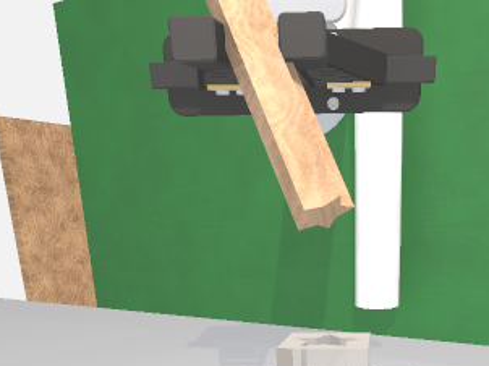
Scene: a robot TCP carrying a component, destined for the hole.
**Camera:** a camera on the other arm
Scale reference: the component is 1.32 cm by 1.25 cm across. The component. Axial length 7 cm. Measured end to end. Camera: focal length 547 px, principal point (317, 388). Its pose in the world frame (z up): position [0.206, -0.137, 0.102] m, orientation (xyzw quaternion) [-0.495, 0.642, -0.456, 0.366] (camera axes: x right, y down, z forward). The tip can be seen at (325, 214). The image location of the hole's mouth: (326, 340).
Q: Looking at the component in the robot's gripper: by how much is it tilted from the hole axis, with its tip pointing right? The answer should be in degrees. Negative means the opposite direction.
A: 20

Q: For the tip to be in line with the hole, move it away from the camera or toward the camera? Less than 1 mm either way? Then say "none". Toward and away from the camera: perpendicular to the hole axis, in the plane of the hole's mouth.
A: Toward

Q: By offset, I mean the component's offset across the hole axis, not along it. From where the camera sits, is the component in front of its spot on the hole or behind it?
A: behind

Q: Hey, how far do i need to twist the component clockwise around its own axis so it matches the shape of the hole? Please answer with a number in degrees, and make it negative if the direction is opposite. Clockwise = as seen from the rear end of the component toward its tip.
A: 5

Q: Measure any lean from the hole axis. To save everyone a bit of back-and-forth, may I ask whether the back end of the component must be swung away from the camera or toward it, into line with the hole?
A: Toward

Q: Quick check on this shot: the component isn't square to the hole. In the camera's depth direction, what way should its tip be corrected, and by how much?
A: Away from the camera, 25°

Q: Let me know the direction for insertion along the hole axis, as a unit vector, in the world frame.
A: [-0.05, 0.02, -1.00]

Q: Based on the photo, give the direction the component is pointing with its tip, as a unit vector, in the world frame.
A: [-0.52, -0.22, -0.82]

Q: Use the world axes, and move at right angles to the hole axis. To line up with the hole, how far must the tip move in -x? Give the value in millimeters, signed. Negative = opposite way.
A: 7.9

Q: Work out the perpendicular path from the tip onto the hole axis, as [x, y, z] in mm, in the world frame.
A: [-7.9, 2.2, 0.5]

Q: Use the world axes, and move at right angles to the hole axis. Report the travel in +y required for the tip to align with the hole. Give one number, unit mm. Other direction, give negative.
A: 2.2
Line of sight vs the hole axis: 80°
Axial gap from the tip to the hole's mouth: 25.7 mm
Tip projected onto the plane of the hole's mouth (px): (326, 333)
